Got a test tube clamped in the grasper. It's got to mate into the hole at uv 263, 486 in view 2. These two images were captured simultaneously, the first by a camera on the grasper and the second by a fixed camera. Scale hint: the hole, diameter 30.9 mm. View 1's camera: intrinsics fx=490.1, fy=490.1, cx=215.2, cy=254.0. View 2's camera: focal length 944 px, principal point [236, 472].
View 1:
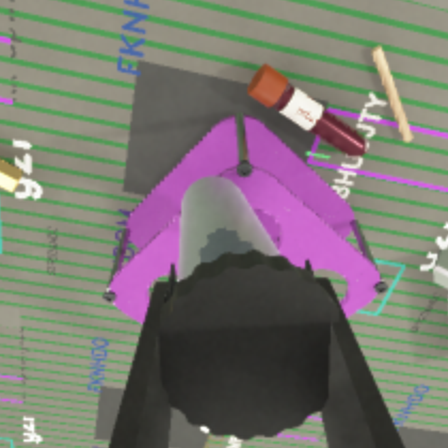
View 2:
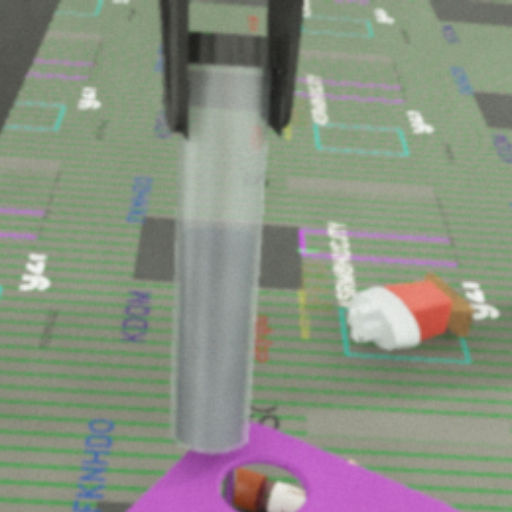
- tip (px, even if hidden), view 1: [213, 207]
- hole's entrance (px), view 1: [247, 237]
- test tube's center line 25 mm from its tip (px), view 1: [216, 220]
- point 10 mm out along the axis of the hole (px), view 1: [248, 250]
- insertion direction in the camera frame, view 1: [0.00, -0.60, 0.80]
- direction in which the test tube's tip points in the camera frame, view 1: [-0.06, -0.29, 0.95]
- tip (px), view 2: [208, 440]
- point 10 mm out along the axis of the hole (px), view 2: [265, 465]
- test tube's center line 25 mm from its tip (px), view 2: [212, 374]
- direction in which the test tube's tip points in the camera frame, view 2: [-0.05, 0.92, 0.39]
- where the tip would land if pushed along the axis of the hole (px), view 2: [208, 452]
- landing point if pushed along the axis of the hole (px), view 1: [213, 201]
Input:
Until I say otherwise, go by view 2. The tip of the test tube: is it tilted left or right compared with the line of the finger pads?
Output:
left
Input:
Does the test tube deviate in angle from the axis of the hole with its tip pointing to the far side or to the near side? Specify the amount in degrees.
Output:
20° to the near side
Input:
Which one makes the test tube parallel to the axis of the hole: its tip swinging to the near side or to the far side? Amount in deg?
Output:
20° to the far side
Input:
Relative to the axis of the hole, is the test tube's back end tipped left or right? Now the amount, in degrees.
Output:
2° left
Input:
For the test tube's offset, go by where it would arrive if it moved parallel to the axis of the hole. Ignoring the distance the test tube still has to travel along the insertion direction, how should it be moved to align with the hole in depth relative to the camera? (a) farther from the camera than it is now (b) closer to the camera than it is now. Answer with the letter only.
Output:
b
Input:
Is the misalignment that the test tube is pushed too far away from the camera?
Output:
Yes
